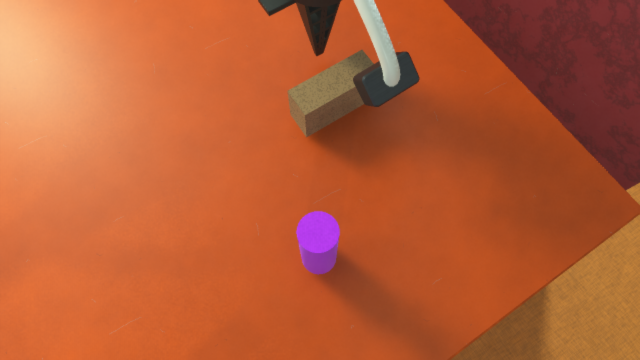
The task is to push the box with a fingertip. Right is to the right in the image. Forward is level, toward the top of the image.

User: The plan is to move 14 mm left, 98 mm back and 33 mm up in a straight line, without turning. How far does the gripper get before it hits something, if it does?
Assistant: About 52 mm
